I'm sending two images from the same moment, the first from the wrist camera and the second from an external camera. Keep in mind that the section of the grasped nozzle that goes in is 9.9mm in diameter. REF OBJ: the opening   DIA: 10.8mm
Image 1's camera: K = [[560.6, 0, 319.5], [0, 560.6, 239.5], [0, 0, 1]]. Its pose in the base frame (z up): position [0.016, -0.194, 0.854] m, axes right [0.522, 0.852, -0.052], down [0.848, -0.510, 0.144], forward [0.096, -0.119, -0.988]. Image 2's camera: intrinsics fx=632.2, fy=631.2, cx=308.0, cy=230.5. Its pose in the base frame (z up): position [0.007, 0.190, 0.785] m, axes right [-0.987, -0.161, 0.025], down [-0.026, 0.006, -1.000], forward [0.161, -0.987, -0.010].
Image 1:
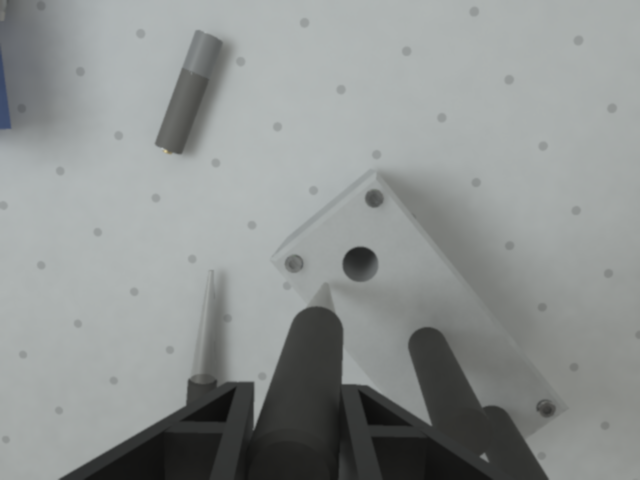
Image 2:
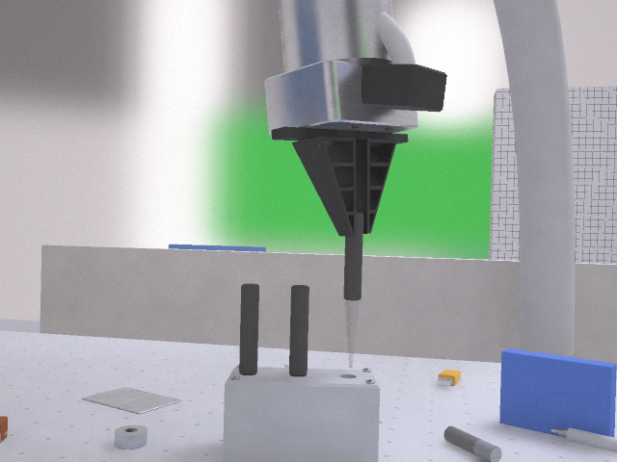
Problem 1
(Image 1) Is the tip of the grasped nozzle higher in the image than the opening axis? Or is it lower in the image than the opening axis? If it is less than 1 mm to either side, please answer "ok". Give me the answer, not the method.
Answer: lower
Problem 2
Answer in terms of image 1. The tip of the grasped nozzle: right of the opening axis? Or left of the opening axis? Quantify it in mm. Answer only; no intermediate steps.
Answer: left, 10.2 mm
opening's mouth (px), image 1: (360, 264)
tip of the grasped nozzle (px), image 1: (325, 285)
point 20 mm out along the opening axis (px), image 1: (361, 278)
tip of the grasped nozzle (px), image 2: (350, 366)
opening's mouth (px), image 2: (348, 376)
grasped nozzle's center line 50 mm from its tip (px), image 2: (352, 290)
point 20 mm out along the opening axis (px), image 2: (348, 344)
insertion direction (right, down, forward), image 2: [-0.03, 1.00, 0.01]
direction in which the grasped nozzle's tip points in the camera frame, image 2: [-0.03, 1.00, 0.01]
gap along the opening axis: 3.5 mm
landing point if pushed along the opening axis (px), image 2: (350, 372)
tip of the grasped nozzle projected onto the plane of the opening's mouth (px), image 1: (325, 282)
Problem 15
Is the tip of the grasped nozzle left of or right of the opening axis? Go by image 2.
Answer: right
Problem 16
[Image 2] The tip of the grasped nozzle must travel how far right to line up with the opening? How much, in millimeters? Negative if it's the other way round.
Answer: -1.5
